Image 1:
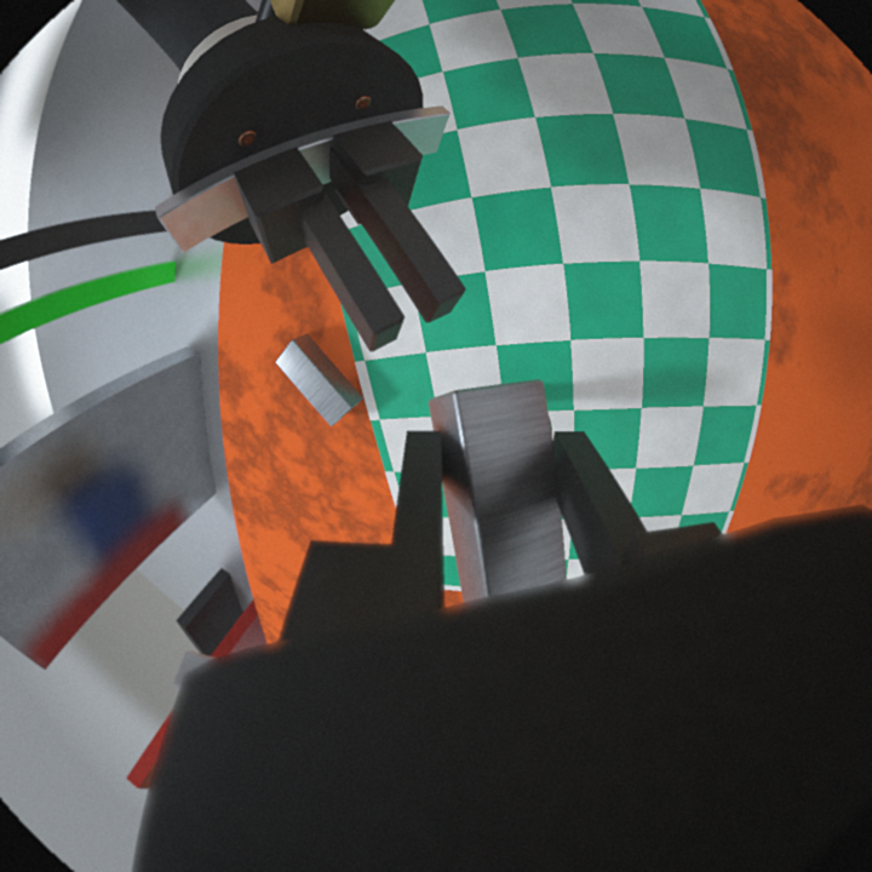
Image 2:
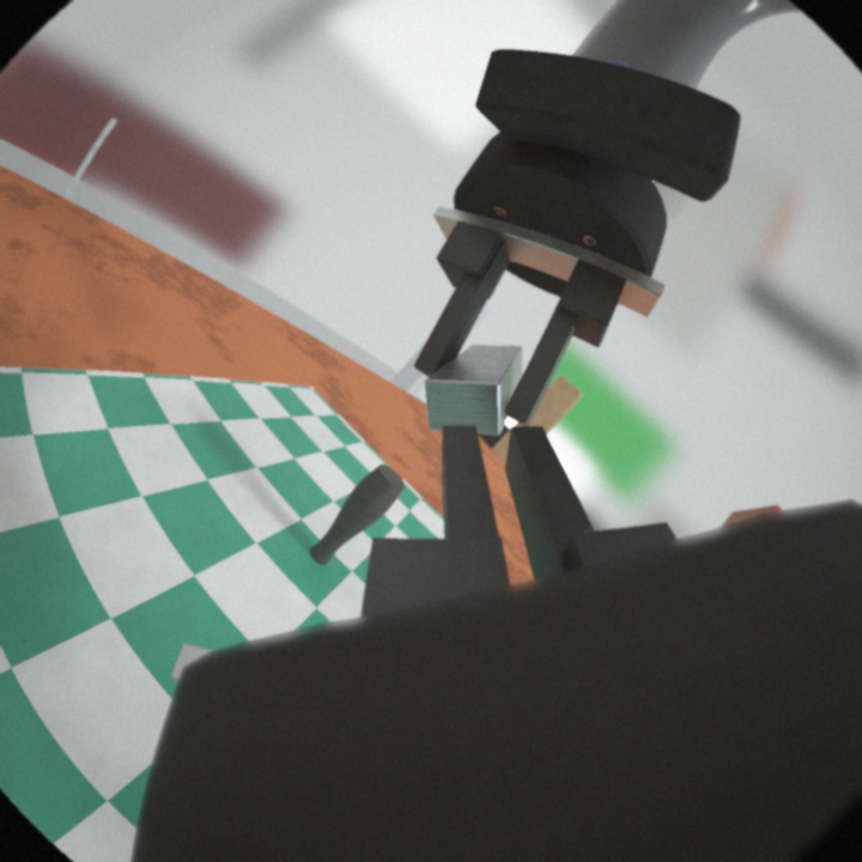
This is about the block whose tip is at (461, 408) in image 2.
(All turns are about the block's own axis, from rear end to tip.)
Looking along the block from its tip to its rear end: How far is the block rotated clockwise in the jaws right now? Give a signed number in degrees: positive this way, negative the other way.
-21
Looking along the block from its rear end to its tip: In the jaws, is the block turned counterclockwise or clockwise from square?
Clockwise
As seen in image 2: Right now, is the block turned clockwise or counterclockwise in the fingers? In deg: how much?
Counterclockwise, 21°
